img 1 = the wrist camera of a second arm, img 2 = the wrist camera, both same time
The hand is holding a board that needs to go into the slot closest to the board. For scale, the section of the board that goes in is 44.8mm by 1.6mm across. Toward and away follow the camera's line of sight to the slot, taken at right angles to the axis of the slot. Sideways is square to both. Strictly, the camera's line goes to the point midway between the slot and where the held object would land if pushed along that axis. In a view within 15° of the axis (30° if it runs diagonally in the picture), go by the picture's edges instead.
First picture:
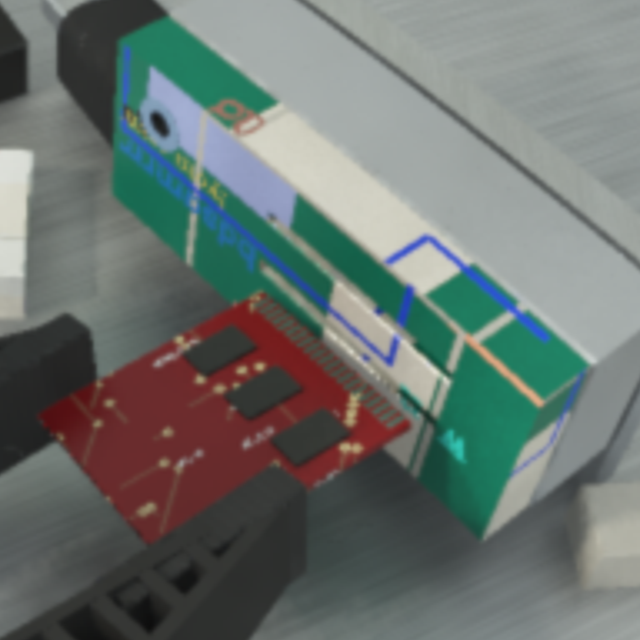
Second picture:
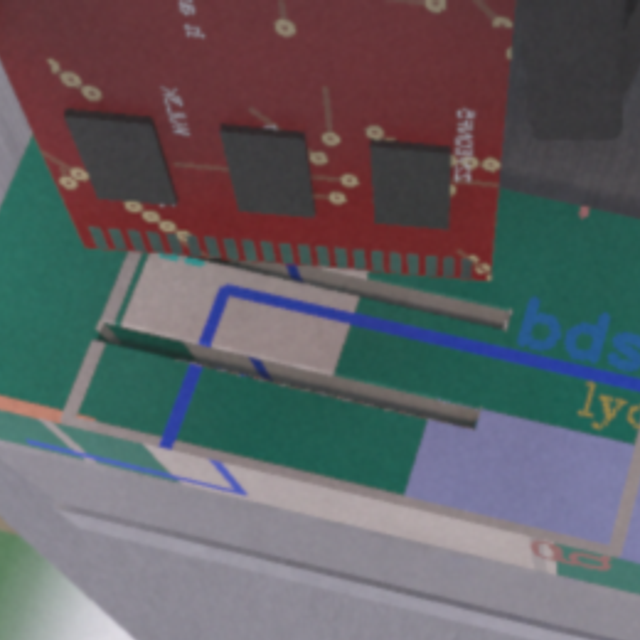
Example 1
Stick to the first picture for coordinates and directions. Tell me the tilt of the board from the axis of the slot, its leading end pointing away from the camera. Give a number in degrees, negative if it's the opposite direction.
-8.5

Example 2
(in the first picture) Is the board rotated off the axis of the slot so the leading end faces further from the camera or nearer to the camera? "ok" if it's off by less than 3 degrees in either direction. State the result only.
nearer

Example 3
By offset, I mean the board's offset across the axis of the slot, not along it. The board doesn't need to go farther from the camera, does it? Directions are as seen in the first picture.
Yes, it does.

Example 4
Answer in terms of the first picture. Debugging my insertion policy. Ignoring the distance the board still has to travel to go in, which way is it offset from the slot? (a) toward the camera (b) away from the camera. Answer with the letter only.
a

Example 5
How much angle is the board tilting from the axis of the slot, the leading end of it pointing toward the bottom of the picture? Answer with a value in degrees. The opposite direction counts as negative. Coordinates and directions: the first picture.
3.3

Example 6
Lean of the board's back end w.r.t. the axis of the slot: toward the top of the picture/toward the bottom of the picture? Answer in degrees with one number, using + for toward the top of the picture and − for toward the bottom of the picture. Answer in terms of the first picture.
3.3

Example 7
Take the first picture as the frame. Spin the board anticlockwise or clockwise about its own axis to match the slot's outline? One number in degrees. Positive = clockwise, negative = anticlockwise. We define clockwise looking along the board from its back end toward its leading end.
14.1

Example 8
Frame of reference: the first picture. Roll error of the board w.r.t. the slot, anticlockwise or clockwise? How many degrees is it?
14.1 degrees anticlockwise

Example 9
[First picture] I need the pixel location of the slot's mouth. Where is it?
(345, 341)

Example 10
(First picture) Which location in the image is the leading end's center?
(334, 355)

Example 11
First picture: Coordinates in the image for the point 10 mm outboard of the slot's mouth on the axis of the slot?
(305, 368)

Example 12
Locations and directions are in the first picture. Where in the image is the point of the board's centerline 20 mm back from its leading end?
(242, 408)

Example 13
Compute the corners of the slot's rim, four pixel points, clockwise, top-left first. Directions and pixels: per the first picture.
(262, 261), (435, 419), (433, 427), (260, 270)

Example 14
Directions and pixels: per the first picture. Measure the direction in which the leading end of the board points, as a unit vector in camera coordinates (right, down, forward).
[0.85, -0.48, 0.20]

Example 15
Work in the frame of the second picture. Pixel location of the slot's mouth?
(320, 276)

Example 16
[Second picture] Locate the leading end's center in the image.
(293, 260)

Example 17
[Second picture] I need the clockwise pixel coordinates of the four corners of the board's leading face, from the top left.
(90, 237), (487, 270), (487, 282), (88, 249)

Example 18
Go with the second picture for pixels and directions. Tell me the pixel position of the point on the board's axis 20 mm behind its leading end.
(270, 132)

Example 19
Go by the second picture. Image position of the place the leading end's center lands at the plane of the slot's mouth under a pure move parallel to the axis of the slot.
(303, 282)

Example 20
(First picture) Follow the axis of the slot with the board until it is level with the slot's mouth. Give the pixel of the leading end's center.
(353, 343)
